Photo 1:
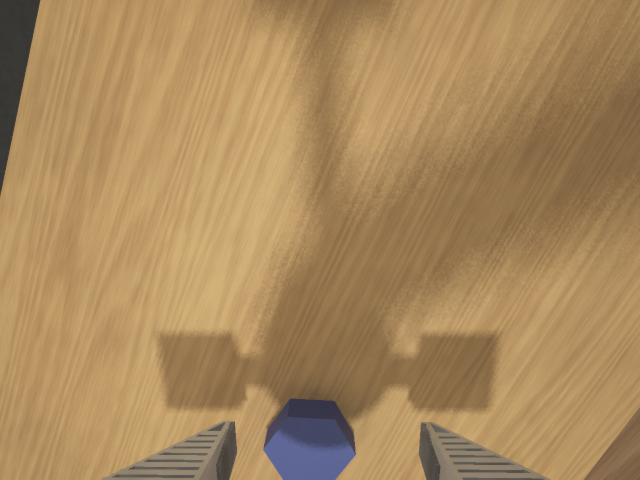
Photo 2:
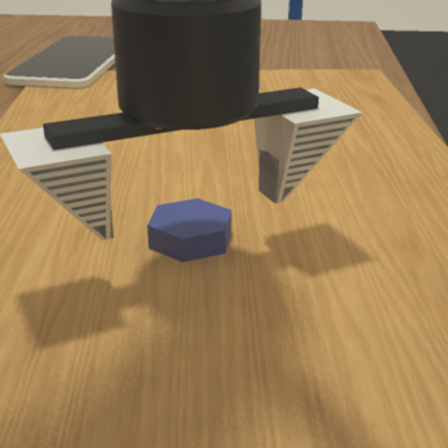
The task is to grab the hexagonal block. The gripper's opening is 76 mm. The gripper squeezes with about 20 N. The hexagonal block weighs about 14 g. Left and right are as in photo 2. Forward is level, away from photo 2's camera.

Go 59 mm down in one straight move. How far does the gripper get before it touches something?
About 27 mm
